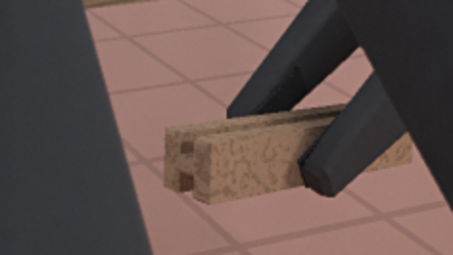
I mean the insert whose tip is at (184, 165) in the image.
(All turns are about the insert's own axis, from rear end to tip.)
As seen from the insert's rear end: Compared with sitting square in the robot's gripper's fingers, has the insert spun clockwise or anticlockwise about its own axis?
Clockwise
